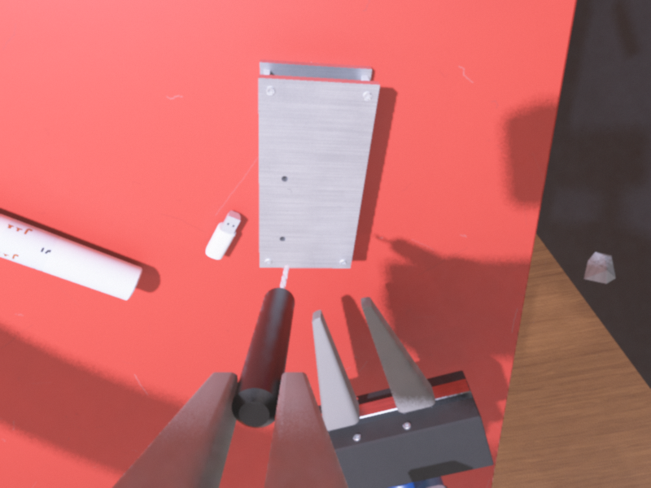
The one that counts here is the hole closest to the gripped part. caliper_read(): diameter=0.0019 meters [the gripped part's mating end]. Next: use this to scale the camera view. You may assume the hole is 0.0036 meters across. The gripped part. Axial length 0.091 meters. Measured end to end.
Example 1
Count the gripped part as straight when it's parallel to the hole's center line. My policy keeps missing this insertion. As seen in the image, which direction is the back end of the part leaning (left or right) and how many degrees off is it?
Left, 5 degrees
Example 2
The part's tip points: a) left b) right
b
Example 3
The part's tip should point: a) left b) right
a
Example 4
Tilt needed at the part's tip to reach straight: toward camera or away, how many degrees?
Toward, 20°
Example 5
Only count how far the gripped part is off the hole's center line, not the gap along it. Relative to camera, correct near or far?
Far
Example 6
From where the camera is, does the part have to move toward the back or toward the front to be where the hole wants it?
back
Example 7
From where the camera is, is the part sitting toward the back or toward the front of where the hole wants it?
front
